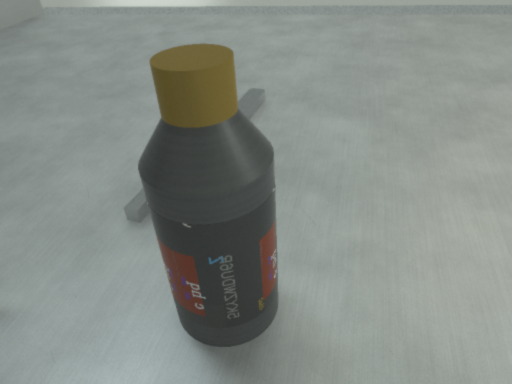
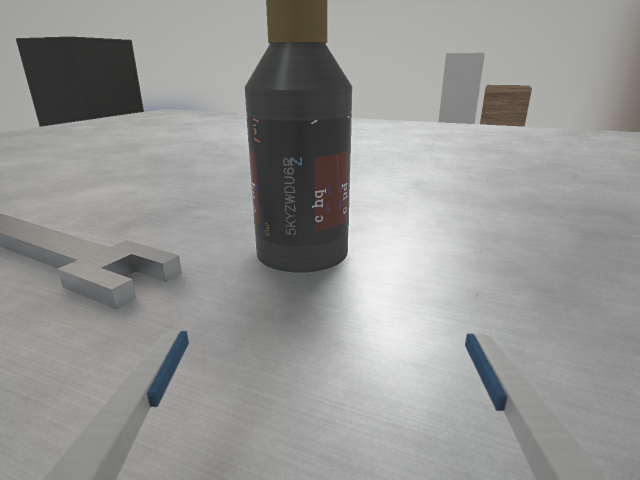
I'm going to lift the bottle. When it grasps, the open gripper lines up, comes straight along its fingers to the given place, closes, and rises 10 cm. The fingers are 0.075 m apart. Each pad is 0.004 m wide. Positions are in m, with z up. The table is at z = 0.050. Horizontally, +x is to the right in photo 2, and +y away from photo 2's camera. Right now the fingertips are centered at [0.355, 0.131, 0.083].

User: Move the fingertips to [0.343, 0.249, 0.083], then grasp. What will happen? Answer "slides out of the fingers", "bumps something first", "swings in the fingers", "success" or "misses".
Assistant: success

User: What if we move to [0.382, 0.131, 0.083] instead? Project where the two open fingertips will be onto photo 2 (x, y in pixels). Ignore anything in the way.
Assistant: [284, 336] and [562, 338]

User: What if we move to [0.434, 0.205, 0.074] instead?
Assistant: [414, 248] and [583, 249]

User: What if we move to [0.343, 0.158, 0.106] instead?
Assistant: [164, 220] and [406, 221]

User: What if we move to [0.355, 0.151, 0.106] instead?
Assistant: [198, 230] and [453, 231]
